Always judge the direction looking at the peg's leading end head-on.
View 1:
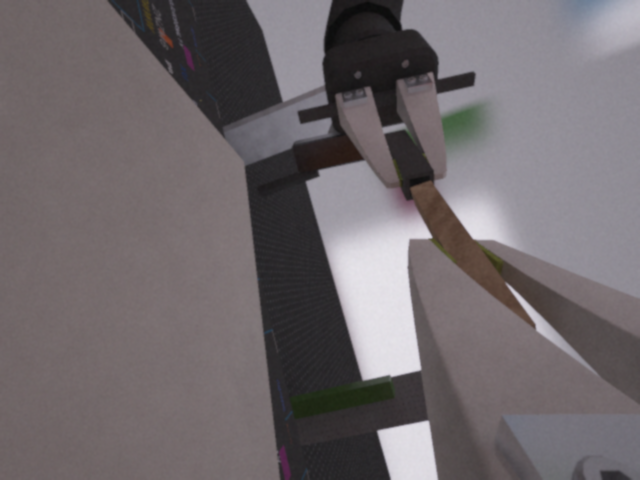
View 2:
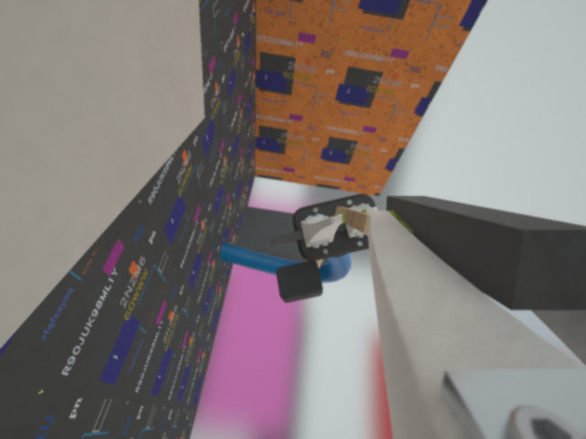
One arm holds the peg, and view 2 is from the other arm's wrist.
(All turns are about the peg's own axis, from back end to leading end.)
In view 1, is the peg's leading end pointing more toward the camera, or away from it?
away

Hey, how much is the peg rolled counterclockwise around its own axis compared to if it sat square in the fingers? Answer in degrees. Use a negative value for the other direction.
-23
